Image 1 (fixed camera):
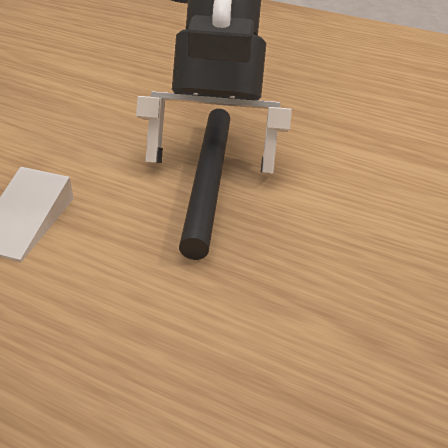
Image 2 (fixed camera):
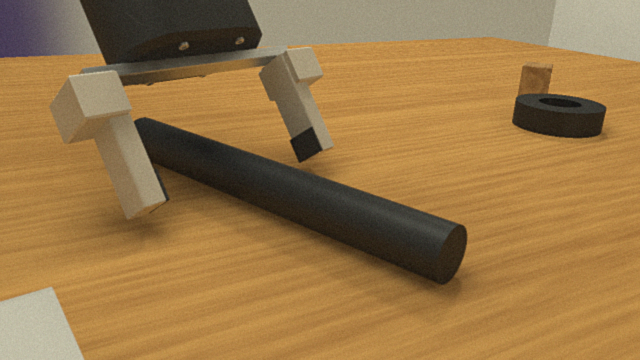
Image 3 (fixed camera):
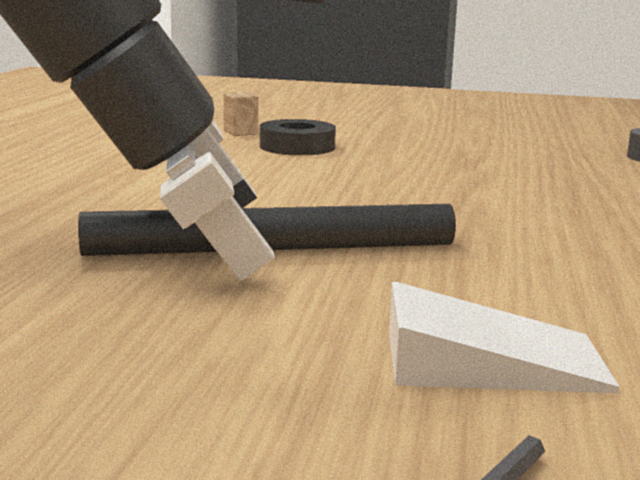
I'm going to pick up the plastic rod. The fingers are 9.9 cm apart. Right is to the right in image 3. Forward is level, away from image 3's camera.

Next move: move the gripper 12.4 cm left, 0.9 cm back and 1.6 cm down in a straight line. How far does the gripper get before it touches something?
About 3.6 cm
